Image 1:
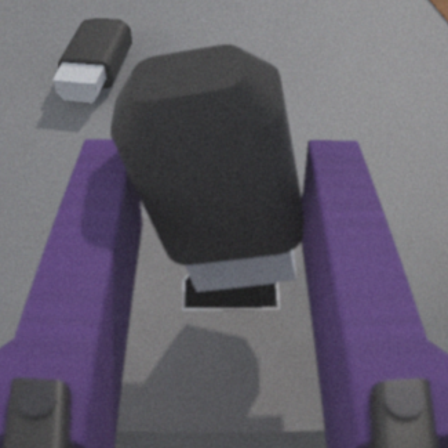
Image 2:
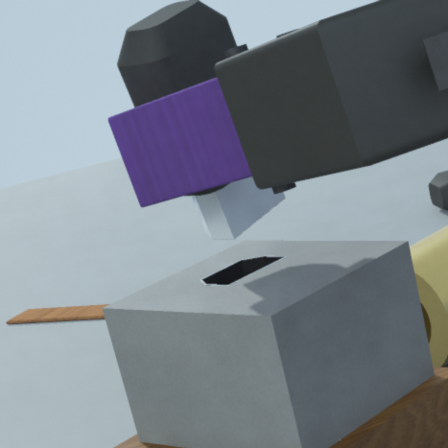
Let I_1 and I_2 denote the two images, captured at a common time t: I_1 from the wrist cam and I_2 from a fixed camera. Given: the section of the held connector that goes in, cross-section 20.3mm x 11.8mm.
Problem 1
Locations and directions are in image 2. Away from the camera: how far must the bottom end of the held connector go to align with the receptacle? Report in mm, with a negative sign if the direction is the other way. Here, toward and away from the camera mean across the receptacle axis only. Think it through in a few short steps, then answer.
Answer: Image 2: tip at (242, 219), receptacle at (239, 270)
Image 1: tip at (245, 262), receptacle at (230, 285)
Let g be the gap along the axis, d the offset away from image 2's camera, and s the offset to the right in image 2
s ≈ 3.6 mm
In image 2 it looks 11.7 mm out along the axis: 0.97 g + 0.25 d = 11.7
In image 1 it looks 3.1 mm across the axis (right is positive): 0.69 d + 0.72 s = 3.1
Solving: g = 11.9 mm, d = 0.7 mm
Final answer: -0.7

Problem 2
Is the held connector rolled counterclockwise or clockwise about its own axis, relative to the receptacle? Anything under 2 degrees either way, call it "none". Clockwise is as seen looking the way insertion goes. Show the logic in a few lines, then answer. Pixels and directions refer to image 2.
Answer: Across its tip, its midline runs from (216, 239) to (267, 199)
Matched to the receptacle, that would run from (216, 239) to (267, 199)
So it's rolled about 0°
Final answer: none

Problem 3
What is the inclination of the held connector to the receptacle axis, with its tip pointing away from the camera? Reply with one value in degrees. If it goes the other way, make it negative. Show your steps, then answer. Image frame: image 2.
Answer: If it were straight, the held connector would be seen about 78° from end-on
It's seen about 70° from end-on
Its top leans 78 - 70 = 8° toward the camera, so its tip points away from the camera
Final answer: 8

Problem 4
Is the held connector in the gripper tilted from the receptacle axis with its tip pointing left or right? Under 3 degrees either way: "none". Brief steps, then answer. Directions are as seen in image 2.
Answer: Tip at (242, 219)
50 mm back along its center line: (163, 18)
If it were straight, that would be at (192, 6)
The difference has a component of 30.2 px left
At about 4.51 px/mm, that's 30.2 / 4.51 = 6.7 mm
Its top leans asin(6.7 / 50) = 8° that way, so its tip points right
Final answer: right
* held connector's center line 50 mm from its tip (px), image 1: (187, 75)
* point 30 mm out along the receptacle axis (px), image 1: (230, 199)
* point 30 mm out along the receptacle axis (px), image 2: (209, 148)
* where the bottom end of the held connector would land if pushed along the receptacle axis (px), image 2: (253, 266)
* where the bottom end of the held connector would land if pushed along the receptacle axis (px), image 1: (244, 292)

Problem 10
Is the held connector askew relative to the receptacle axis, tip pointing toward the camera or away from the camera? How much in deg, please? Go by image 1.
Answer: 0 degrees

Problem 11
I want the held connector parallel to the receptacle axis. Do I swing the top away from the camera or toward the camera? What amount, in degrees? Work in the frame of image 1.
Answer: 0 degrees
